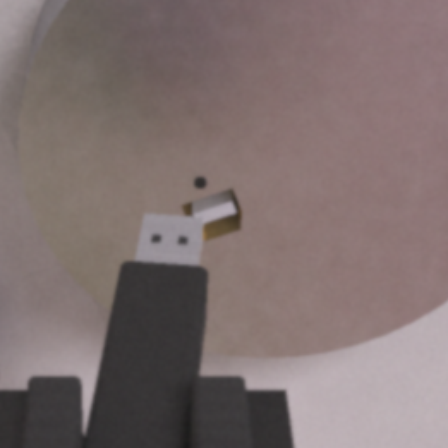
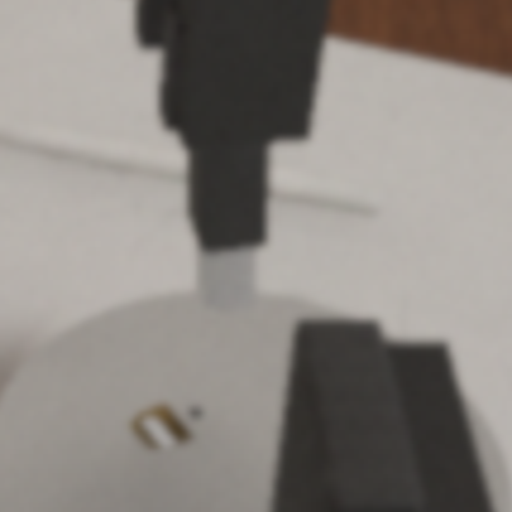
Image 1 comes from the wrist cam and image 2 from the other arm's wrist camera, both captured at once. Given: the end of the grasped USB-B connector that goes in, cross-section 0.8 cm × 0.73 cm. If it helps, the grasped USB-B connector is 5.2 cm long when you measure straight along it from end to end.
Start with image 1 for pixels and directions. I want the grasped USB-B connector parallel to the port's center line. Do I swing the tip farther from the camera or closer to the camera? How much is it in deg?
Farther, 2 degrees
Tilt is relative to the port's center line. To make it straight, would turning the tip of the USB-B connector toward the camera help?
No
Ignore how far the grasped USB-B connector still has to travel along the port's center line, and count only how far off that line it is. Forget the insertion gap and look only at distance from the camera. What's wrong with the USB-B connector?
Too close to the camera.
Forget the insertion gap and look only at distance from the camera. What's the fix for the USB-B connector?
Move it away from the camera.
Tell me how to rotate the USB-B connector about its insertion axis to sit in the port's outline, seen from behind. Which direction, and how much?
Counterclockwise, 21 degrees
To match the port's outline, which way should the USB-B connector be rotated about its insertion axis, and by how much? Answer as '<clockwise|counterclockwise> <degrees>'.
counterclockwise 21
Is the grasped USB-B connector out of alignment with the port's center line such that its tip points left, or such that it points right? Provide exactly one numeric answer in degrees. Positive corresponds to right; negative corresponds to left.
7
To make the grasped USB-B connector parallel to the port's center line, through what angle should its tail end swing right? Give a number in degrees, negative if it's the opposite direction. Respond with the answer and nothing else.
7
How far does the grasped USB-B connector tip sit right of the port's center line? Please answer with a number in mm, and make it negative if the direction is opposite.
-6
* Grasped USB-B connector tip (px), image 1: [173, 235]
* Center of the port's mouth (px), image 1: [214, 216]
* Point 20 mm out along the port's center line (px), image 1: [221, 294]
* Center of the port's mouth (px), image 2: [159, 428]
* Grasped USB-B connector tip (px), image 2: [224, 296]
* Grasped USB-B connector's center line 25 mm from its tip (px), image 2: [227, 154]
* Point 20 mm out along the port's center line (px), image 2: [169, 333]
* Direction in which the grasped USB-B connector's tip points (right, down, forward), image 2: [0.06, 0.82, 0.57]
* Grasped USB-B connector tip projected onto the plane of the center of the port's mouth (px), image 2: [212, 390]
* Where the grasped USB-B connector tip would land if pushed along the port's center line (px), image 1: [170, 161]
